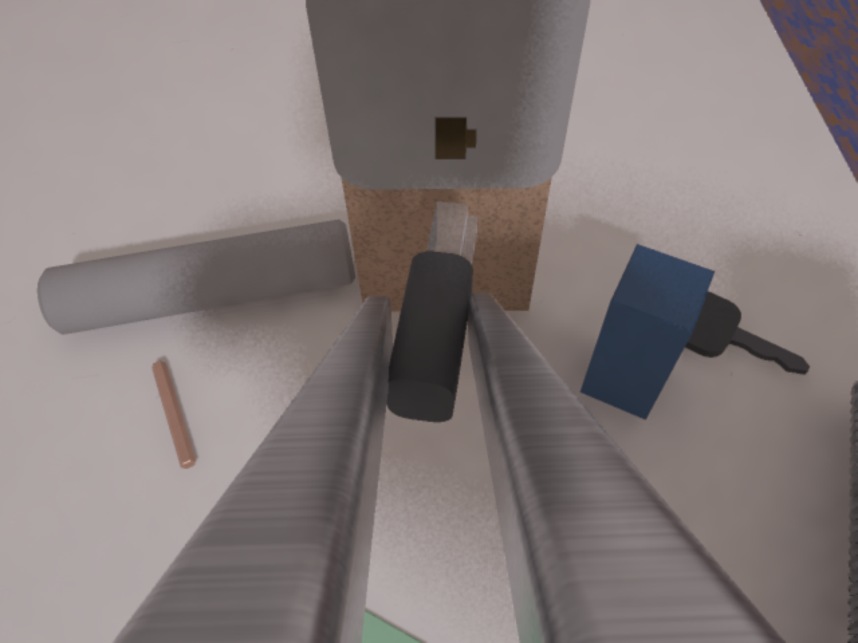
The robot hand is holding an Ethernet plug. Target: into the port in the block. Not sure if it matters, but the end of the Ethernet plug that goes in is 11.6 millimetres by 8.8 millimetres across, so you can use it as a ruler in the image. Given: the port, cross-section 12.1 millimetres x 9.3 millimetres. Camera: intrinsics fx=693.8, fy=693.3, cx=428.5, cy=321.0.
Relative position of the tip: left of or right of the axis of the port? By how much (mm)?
0.0 mm
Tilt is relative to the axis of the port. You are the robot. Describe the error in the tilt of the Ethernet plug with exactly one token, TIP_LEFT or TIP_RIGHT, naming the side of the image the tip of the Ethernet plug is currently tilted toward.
TIP_RIGHT
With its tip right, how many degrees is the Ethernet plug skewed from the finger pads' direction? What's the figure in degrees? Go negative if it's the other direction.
10
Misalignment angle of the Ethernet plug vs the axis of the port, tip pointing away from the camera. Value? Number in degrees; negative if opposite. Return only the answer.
0
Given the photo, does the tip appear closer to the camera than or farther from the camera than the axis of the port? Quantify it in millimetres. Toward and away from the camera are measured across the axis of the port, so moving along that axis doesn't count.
6.7 mm farther
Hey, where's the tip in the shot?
(452,220)
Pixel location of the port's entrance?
(450,139)
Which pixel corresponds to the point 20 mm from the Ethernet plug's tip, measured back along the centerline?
(439,294)
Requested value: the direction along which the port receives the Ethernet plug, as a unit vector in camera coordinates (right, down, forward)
[0.01, -0.83, 0.56]
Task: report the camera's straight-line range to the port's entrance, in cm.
16.1 cm
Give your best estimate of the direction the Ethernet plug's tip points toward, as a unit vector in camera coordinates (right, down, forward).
[0.15, -0.82, 0.55]
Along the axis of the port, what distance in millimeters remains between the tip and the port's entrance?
18.5 mm
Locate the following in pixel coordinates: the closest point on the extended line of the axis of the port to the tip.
(451,198)
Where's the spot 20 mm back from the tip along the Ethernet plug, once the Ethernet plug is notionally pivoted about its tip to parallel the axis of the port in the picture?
(453,295)
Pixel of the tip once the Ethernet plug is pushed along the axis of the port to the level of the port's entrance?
(451,161)
